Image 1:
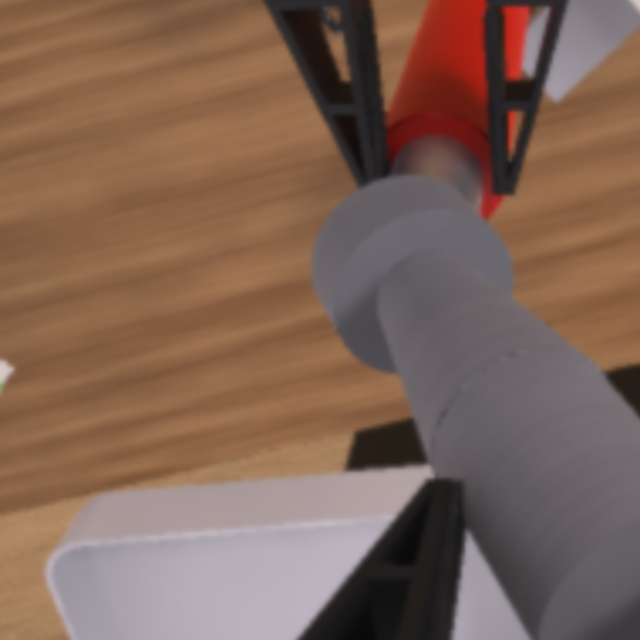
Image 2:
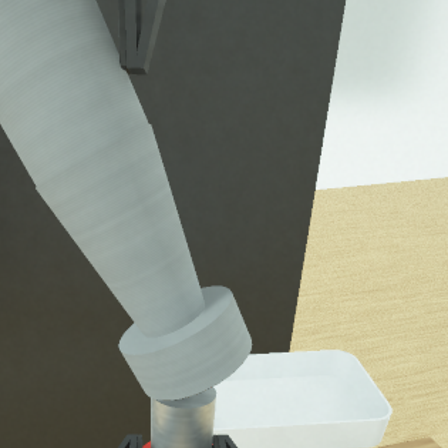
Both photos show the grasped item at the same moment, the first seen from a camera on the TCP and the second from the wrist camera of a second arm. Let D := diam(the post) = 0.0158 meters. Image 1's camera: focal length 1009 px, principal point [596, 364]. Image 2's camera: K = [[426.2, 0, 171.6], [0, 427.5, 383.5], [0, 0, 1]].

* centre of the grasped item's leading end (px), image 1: [399, 257]
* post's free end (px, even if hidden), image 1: [424, 236]
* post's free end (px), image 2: [183, 391]

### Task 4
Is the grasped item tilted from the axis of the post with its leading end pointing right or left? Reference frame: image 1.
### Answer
left
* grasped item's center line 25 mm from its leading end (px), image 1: [459, 341]
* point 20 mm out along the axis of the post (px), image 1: [406, 309]

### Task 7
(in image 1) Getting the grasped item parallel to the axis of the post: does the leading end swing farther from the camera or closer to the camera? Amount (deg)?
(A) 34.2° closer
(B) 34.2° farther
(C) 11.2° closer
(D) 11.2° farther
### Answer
C

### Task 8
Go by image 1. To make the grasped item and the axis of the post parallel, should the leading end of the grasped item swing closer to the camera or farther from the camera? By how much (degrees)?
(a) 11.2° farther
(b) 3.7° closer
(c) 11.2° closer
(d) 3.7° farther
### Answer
c

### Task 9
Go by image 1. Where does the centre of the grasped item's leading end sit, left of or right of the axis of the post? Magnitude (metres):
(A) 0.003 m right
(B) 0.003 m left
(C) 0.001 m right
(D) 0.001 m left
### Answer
B
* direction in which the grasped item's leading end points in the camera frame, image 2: [0.43, 0.78, 0.45]
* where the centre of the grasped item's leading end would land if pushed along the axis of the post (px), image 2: [194, 394]
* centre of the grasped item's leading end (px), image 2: [196, 363]
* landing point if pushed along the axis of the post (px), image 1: [407, 230]
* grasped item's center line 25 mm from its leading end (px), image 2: [146, 264]
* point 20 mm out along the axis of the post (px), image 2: [187, 311]
